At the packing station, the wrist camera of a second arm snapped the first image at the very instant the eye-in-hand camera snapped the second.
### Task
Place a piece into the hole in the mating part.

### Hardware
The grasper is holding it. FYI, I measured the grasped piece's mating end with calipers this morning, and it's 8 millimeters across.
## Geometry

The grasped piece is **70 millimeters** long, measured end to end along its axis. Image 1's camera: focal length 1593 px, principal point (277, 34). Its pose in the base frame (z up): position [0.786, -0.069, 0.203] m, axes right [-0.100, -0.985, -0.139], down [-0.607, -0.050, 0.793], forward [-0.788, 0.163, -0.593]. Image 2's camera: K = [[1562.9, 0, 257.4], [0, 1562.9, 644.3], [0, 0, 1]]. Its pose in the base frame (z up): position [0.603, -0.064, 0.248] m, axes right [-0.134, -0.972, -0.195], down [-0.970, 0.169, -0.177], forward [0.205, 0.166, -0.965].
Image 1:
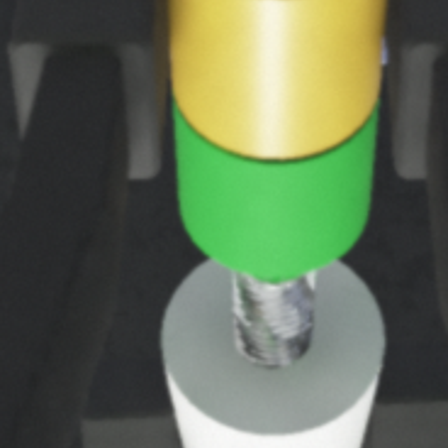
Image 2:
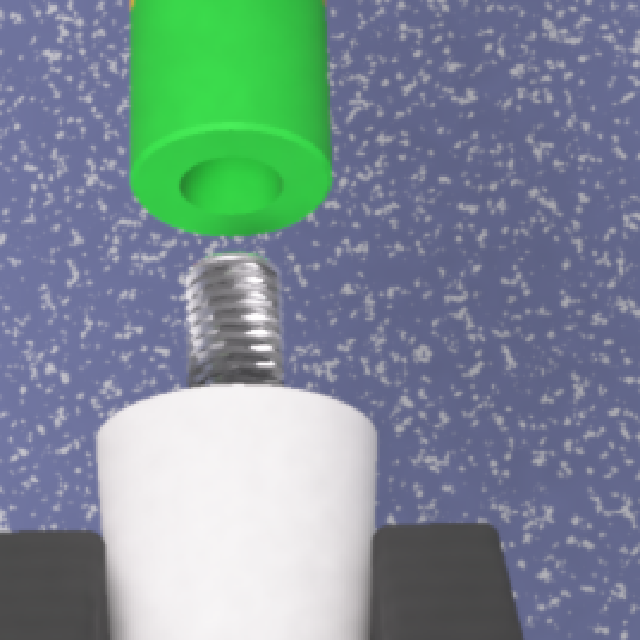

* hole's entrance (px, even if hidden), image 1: (274, 199)
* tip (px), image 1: (274, 249)
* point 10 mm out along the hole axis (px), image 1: (273, 263)
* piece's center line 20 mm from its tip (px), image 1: (272, 361)
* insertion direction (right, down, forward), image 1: [0.01, -0.67, -0.74]
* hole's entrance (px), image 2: (231, 186)
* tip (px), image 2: (233, 274)
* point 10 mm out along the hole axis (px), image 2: (233, 295)
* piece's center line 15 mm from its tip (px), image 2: (236, 446)
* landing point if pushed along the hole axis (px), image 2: (232, 187)
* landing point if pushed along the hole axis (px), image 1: (275, 197)
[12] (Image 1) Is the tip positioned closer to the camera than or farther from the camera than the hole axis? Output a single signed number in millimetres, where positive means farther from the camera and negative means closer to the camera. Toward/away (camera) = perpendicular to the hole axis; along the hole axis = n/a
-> 0.2
